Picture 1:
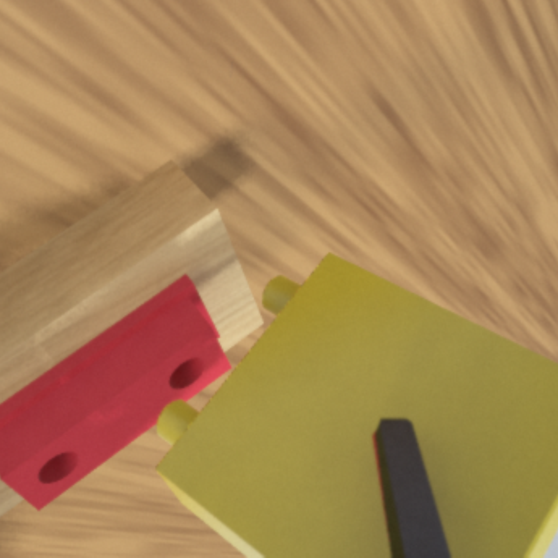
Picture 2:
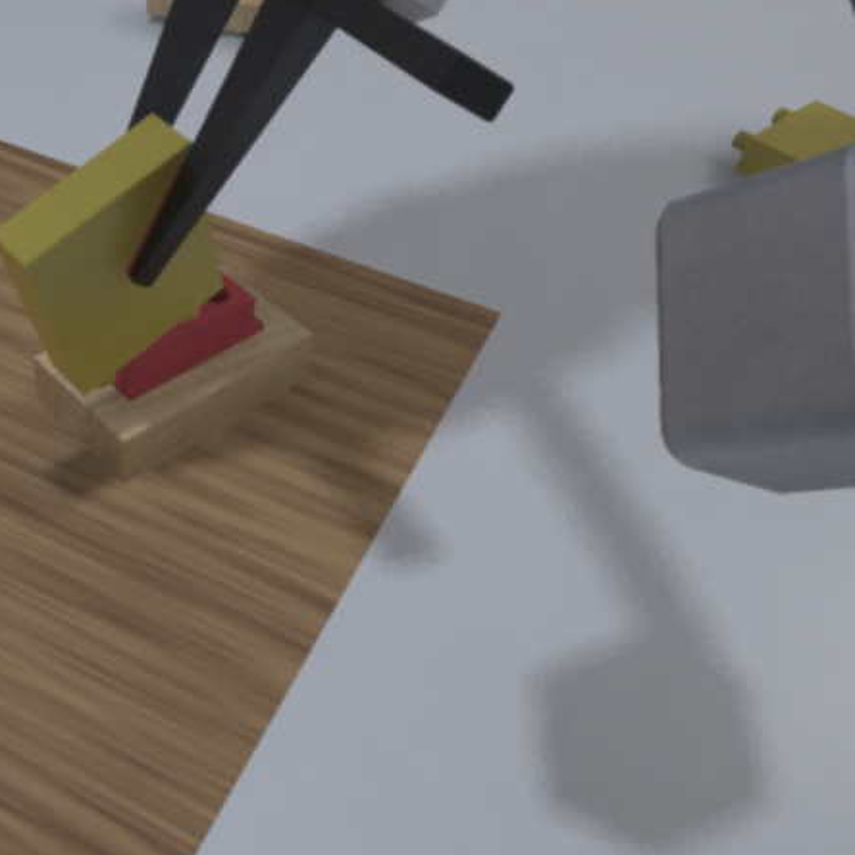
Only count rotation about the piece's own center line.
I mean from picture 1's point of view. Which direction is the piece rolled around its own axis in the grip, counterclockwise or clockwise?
Counterclockwise
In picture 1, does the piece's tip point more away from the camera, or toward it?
Away
